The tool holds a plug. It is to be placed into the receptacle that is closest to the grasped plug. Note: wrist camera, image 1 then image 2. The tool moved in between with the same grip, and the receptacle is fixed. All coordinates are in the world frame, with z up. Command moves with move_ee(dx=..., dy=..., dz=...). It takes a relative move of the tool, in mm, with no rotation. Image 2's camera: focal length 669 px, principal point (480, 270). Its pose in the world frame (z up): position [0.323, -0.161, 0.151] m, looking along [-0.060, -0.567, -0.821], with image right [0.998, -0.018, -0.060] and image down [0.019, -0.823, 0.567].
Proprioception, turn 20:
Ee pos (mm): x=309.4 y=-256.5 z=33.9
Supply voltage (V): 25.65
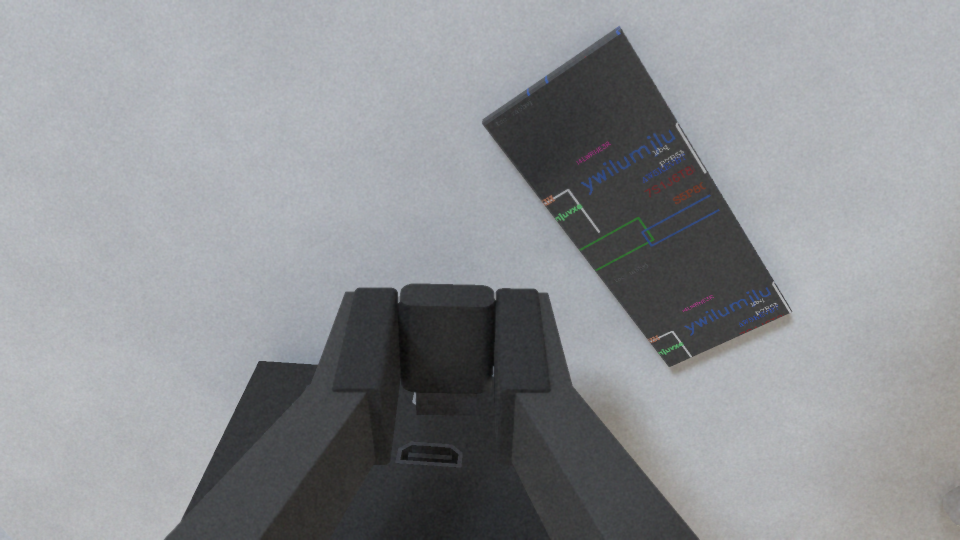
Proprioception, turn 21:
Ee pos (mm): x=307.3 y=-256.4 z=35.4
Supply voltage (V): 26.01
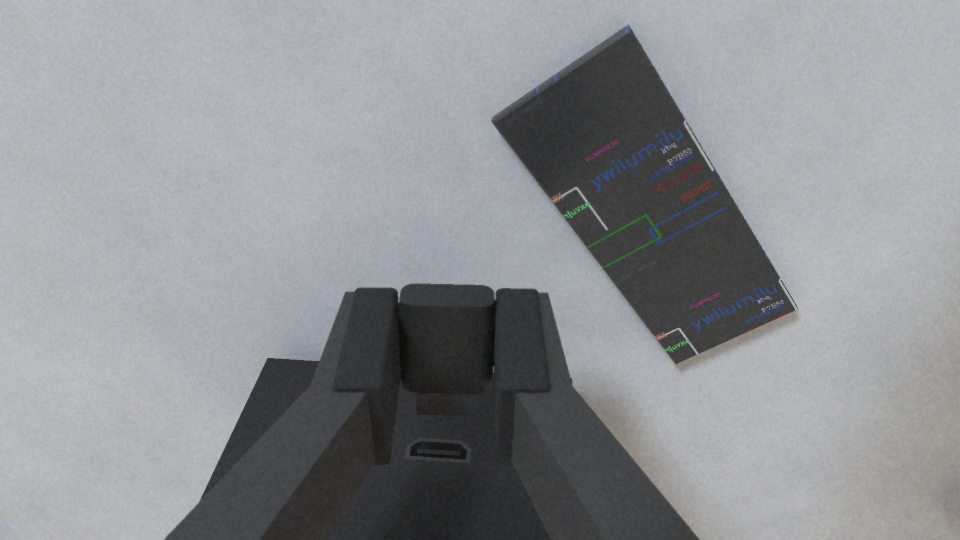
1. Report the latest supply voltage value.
26.01 V
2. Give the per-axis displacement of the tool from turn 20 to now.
x=-2.1 y=0.1 z=1.5
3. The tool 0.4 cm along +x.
move_ee(dx=4.0, dy=0.0, dz=0.0)
